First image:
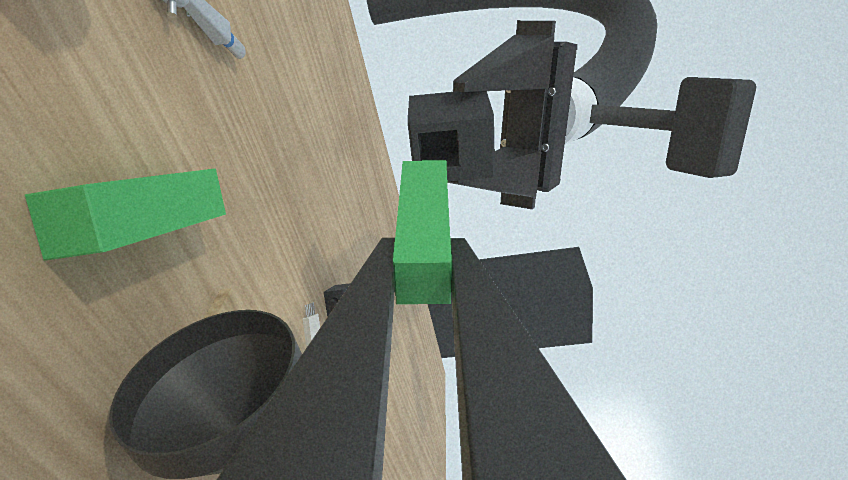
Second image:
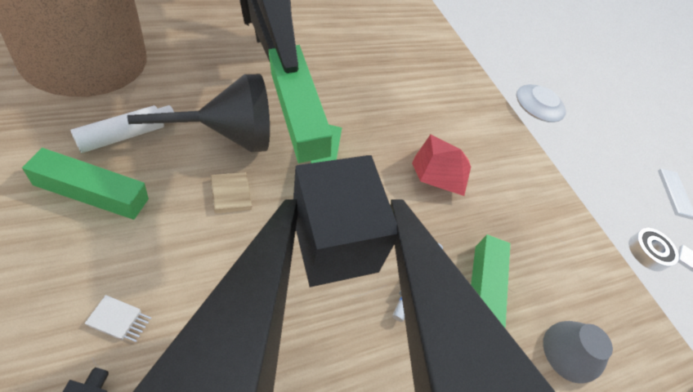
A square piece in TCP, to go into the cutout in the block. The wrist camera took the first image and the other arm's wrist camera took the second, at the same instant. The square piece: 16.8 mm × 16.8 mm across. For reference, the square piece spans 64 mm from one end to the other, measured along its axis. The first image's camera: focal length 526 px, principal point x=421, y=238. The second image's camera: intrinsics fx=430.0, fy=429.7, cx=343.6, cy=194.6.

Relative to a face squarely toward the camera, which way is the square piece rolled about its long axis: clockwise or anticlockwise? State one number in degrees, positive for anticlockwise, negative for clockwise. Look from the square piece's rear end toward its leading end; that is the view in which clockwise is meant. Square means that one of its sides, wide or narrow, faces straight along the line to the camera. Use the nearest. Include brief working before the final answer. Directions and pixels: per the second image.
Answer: Across its leading end, its midline runs from x=298, y=153 to x=331, y=146
Square to the camera, that would run from x=299, y=155 to x=330, y=144
So it's rolled about 11° anticlockwise
So: 11
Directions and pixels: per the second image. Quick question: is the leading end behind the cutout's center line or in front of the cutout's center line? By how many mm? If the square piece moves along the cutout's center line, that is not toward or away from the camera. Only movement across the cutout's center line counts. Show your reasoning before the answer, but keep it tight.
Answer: The second image: leading end at x=315, y=150, cutout at x=329, y=191
The first image: leading end at x=424, y=179, cutout at x=438, y=150
Let g be the gap along the axis, d the offset away from the second image's camera, and s the offset to the right in the second image
s ≈ -1.1 mm
In the second image it looks 20.9 mm out along the axis: 0.87 g - 0.5 d = 20.9
In the first image it looks -6.3 mm across the axis (right is positive): -0.97 d + 0.23 s = -6.3
Solving: g = 27.6 mm, d = 6.2 mm
So: 6.2 mm behind
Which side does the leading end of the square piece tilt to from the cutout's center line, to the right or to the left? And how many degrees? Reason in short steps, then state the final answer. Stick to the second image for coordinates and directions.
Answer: Leading end at x=315, y=150
50 mm back along its center line: x=290, y=76
If it were straight, that would be at x=293, y=75
The difference has a component of 2.6 px to the left
At about 1.89 px/mm, that's 2.6 / 1.89 = 1.4 mm
Its rear end leans asin(1.4 / 50) = 2° that way, so its leading end points to the right
So: 2 deg right
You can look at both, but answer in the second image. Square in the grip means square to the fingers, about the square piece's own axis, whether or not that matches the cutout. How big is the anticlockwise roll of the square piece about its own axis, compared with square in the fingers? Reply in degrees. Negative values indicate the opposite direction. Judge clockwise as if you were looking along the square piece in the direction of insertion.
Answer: 1
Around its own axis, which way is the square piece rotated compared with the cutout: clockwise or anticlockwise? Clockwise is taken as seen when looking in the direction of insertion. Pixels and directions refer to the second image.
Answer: clockwise
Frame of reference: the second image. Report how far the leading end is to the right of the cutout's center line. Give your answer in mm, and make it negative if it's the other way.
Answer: -1.1
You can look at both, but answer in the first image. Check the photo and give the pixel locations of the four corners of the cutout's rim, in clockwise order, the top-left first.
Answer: x=417, y=133, x=457, y=130, x=459, y=166, x=421, y=169
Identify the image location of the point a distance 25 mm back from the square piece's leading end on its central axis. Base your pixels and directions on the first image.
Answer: x=424, y=213
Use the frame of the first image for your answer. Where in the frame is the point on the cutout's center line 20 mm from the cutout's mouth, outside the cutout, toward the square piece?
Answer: x=440, y=170
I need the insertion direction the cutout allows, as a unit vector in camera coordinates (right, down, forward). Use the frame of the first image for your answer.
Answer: [0.00, -0.55, 0.83]
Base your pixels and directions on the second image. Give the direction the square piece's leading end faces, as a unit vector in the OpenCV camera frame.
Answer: [0.29, 0.83, -0.49]
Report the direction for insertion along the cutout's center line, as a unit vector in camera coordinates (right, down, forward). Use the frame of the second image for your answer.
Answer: [0.26, 0.84, -0.48]
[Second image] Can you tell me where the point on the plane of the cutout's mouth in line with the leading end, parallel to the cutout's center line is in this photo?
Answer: x=329, y=199
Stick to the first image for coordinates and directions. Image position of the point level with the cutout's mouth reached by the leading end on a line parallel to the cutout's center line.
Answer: x=424, y=150
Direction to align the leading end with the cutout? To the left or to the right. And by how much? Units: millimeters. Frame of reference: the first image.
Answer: 6.3 mm right
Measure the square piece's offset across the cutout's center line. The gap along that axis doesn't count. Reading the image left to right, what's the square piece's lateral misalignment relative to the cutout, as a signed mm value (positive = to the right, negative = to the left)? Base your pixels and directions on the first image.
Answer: -6.3 mm
